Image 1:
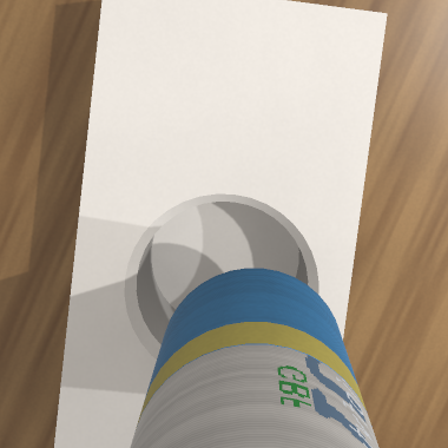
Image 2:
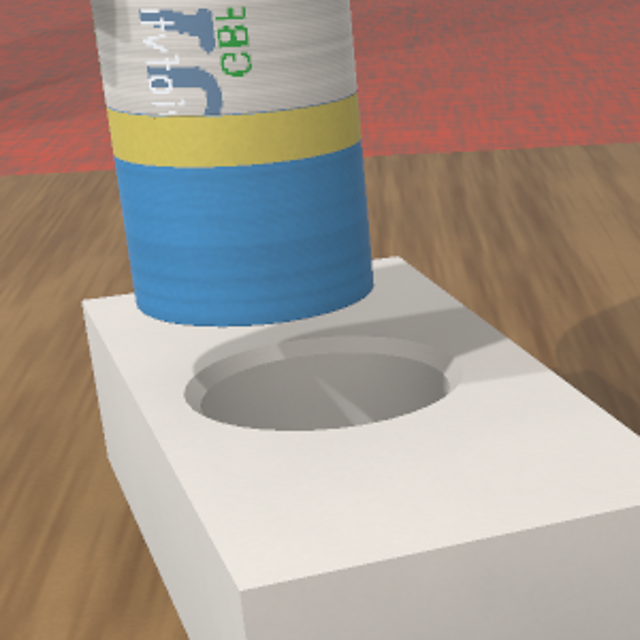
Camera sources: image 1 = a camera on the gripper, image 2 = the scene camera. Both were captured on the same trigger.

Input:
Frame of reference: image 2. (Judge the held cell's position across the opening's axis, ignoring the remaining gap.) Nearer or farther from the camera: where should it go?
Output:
nearer
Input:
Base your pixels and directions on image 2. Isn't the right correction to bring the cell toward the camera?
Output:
Yes
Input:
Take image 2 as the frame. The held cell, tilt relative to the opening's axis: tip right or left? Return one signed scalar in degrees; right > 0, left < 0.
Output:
0
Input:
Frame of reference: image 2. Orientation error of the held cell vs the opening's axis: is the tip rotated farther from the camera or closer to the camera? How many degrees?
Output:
closer, 1°
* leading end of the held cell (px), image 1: (252, 354)
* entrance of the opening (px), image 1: (222, 289)
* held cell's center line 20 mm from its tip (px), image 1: (253, 425)
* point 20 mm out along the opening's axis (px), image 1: (217, 336)
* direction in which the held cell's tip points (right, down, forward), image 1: [-0.03, -0.08, 1.00]
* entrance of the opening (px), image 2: (325, 379)
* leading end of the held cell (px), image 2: (257, 294)
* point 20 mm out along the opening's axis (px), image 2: (311, 242)
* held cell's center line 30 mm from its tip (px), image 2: (231, 76)
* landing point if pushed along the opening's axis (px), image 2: (266, 373)
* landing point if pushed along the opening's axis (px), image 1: (251, 325)
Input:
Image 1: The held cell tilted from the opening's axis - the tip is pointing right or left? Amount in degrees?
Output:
0°
